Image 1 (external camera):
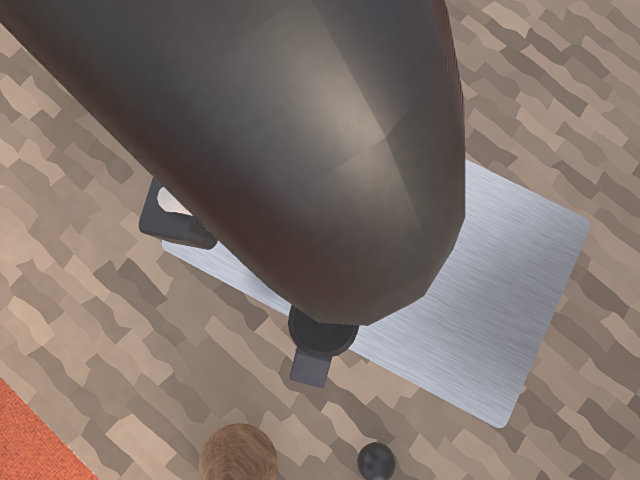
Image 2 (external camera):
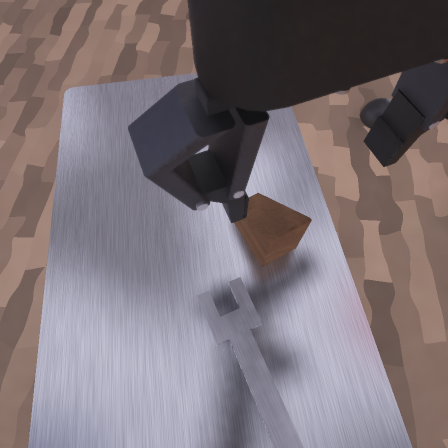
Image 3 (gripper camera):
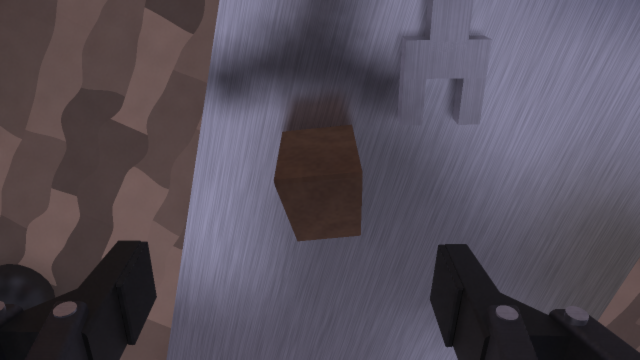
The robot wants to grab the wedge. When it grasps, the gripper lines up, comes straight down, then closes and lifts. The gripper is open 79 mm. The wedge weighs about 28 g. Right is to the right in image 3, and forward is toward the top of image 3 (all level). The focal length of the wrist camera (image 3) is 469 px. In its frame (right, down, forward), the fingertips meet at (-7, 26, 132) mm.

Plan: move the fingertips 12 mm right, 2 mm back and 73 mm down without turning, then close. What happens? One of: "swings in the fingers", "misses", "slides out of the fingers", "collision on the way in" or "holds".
holds
